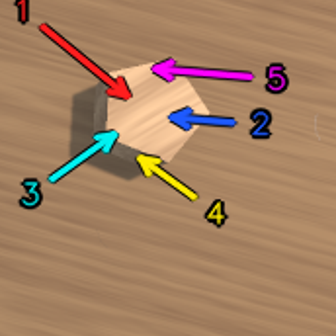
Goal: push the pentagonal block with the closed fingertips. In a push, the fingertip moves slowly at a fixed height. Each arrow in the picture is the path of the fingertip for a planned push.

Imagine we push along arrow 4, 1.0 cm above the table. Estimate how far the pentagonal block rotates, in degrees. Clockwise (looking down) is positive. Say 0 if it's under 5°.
22

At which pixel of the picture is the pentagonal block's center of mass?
[145, 113]

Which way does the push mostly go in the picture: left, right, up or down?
left

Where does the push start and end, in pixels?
From [194, 197] to [140, 158]
